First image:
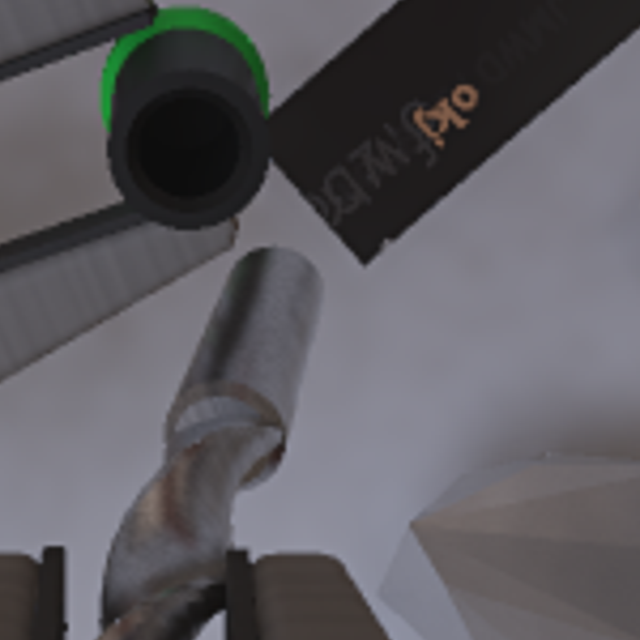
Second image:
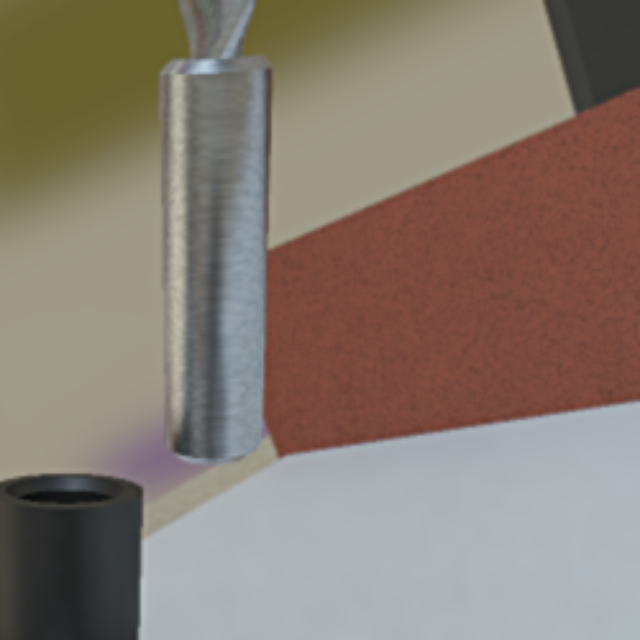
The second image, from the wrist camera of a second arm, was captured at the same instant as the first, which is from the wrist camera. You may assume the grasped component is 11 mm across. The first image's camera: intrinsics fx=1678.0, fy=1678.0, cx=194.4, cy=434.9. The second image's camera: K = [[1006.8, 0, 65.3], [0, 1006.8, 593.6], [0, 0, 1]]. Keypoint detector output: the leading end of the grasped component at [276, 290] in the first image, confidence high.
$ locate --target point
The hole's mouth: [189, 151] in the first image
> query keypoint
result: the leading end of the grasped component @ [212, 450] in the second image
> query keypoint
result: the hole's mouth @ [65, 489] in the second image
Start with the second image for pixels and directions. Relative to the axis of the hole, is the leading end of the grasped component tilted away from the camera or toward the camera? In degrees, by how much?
Away, 10 degrees
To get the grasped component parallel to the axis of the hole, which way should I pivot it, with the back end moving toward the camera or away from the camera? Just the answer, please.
Away
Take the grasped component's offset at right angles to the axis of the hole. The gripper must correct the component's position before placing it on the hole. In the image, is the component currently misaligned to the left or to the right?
To the right
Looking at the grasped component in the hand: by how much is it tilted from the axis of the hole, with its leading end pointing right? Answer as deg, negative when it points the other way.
3
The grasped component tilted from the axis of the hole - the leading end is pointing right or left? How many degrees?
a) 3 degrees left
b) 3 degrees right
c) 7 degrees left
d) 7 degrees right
b
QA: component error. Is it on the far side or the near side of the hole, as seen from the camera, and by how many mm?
Far side, 4.9 mm
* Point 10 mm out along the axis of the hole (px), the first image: [191, 176]
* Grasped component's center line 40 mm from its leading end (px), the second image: [216, 64]
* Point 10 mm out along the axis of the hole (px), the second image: [65, 401]
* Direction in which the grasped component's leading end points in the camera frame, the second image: [0.06, 0.88, 0.48]
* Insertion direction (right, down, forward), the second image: [0.00, 0.95, 0.32]
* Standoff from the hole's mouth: 3.8 mm
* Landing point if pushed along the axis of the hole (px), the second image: [211, 482]
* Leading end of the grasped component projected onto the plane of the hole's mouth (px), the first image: [273, 279]
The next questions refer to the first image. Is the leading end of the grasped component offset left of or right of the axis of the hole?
Right
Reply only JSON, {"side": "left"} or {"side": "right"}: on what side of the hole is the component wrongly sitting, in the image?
{"side": "right"}
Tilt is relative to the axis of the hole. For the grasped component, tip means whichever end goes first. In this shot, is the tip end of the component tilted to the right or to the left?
It's tilted to the right.
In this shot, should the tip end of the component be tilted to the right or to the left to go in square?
It should be tilted to the left.
